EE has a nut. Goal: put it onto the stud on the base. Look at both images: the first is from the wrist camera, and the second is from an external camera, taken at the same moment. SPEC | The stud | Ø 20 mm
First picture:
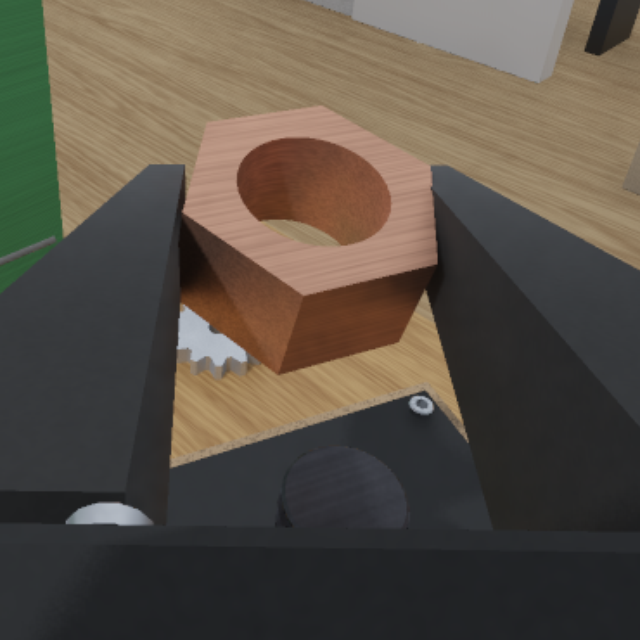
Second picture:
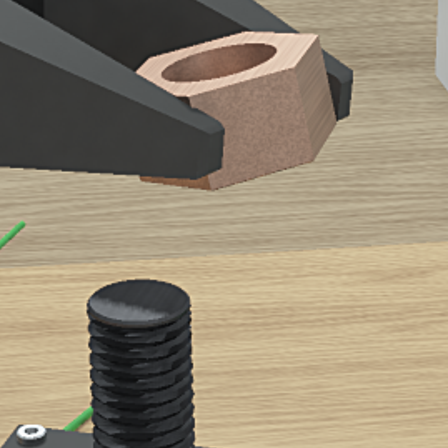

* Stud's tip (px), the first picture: (345, 495)
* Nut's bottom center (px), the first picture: (289, 270)
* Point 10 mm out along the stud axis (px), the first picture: (354, 452)
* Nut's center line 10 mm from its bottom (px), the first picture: (303, 224)
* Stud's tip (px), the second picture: (138, 299)
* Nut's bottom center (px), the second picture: (240, 153)
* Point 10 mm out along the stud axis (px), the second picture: (136, 250)
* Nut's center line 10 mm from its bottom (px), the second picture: (227, 100)
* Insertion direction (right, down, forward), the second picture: [-0.01, 0.91, 0.42]
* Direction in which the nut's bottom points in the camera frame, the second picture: [0.20, 0.91, 0.38]
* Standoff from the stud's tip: 29.6 mm
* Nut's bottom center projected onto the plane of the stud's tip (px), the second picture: (241, 303)
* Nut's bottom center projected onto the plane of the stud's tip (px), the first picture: (274, 407)
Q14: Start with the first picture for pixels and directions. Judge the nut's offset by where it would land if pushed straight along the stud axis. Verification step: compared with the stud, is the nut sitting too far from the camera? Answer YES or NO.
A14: YES
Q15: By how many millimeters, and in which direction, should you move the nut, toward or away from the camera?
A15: 14.0 mm toward the camera
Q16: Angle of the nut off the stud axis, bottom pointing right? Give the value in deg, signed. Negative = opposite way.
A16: -7.3
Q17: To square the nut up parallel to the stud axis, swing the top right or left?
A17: Left
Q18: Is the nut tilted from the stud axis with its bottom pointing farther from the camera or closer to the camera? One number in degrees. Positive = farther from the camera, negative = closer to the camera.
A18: 9.7
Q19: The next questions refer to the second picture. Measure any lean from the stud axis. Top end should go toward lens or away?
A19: toward
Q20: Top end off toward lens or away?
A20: away
